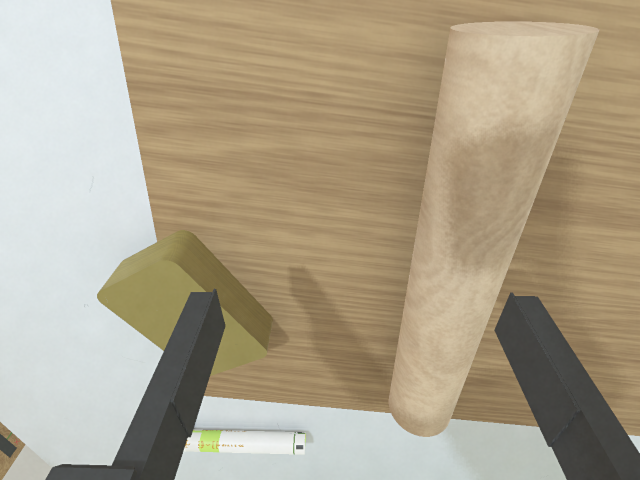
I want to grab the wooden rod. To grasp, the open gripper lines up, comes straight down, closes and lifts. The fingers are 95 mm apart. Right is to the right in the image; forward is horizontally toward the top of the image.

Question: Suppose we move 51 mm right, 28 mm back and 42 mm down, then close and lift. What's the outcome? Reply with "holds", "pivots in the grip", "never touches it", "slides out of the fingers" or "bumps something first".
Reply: holds

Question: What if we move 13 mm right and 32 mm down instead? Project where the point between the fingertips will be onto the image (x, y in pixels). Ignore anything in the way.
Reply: (385, 251)

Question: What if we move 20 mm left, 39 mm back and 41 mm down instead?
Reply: (309, 301)

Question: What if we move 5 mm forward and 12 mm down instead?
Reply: (358, 275)

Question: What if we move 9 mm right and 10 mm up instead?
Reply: (388, 333)
